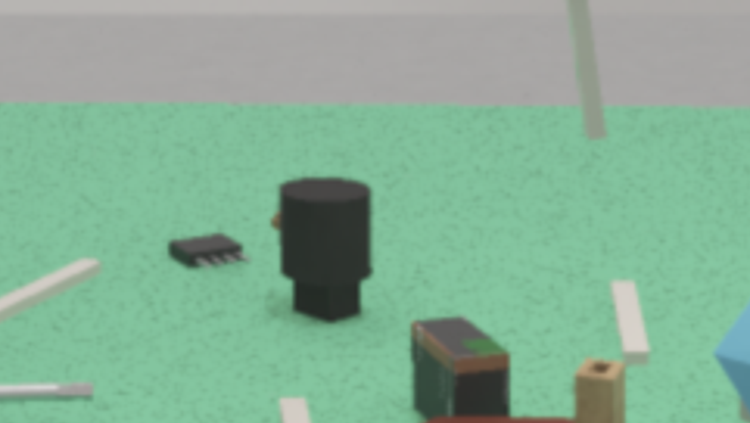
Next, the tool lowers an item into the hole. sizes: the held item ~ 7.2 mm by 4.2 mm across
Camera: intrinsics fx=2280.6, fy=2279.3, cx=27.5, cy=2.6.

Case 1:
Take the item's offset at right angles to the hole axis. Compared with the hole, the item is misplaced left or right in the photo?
Left
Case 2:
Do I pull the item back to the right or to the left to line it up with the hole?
right
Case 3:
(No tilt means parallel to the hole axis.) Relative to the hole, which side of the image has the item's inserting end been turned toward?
Right
